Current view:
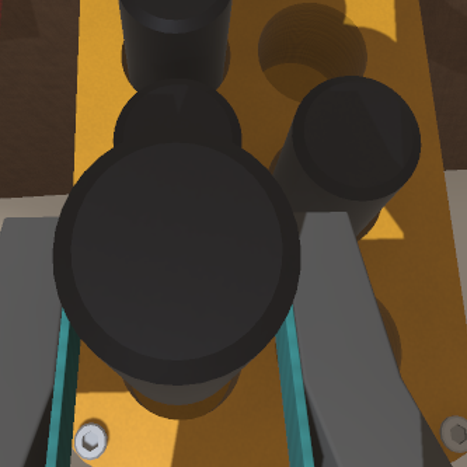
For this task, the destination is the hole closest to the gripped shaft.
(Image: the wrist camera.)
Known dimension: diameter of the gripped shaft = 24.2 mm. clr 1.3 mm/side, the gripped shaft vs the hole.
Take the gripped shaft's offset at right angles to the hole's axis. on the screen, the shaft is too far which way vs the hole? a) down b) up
b
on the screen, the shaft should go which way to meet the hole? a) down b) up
a
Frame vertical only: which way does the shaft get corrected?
Toward the bottom
